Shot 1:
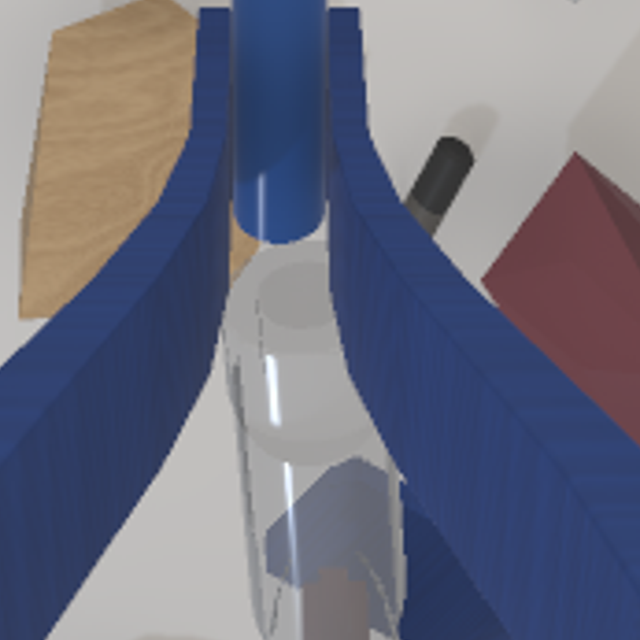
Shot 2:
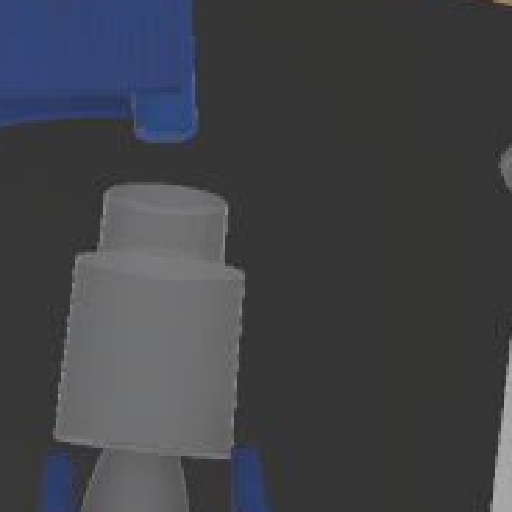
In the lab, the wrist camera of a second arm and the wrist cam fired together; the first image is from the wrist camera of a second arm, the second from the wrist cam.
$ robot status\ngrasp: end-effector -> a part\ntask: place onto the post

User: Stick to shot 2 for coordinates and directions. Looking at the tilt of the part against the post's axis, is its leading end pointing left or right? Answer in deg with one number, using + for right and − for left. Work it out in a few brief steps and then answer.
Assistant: Leading end at (166, 199)
30 mm back along its center line: (143, 435)
If it were straight, that would be at (174, 437)
The difference has a component of 30.5 px left
At about 8.03 px/mm, that's 30.5 / 8.03 = 3.8 mm
Its back end leans asin(3.8 / 30) = 7° that way, so its leading end points right
Answer: 7
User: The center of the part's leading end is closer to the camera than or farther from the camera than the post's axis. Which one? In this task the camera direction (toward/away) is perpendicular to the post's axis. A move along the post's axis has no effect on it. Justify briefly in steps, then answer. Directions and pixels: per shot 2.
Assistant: Shot 2: leading end at (166, 199), post at (165, 137)
Shot 1: leading end at (305, 294), post at (279, 217)
Let g be the gap along the axis, d the offset away from shot 2's camera, and s the offset to the right in shot 2
s ≈ -0.1 mm
In shot 2 it looks 8.1 mm out along the axis: 0.97 g + 0.23 d = 8.1
In shot 1 it looks 2.5 mm across the axis (right is positive): -1.0 d + 0.03 s = 2.5
Solving: g = 8.9 mm, d = -2.5 mm
Answer: closer
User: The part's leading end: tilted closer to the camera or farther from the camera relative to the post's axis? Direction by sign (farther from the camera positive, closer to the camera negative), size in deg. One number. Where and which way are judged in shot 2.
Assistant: 4
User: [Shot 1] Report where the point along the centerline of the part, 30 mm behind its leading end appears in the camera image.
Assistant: (326, 565)
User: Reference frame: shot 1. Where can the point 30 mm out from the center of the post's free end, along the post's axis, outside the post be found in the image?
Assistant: (279, 462)
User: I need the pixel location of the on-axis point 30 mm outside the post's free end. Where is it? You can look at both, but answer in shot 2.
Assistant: (172, 365)
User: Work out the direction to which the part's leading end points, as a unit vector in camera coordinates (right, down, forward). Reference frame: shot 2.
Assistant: [0.10, -0.93, 0.35]
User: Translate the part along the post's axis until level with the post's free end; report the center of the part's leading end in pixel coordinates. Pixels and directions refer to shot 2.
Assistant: (164, 133)
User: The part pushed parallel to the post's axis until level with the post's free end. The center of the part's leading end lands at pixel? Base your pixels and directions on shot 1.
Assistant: (305, 218)
